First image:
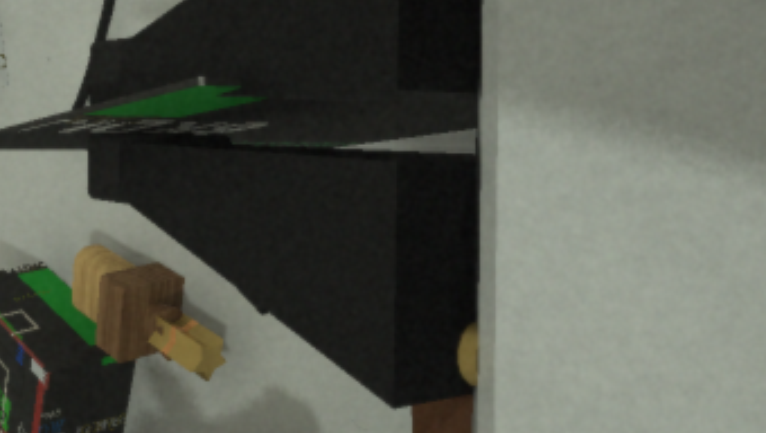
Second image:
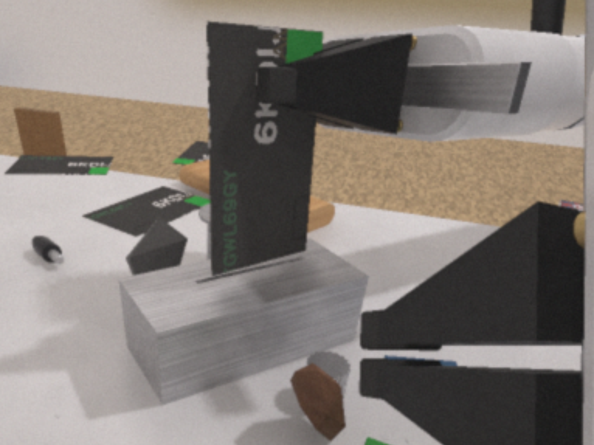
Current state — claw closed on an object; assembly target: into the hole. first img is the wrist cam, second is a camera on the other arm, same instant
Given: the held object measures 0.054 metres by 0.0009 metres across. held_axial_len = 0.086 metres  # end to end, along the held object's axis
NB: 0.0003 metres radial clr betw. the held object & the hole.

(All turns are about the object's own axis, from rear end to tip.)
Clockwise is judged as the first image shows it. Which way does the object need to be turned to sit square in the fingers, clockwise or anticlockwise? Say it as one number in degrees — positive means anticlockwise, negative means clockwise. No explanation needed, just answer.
-9.4
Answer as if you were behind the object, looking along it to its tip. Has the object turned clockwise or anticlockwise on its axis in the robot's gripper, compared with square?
anticlockwise
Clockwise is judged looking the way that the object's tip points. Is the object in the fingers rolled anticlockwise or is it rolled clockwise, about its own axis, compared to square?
anticlockwise
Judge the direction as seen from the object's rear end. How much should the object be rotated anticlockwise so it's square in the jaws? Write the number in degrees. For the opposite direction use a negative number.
-9.4
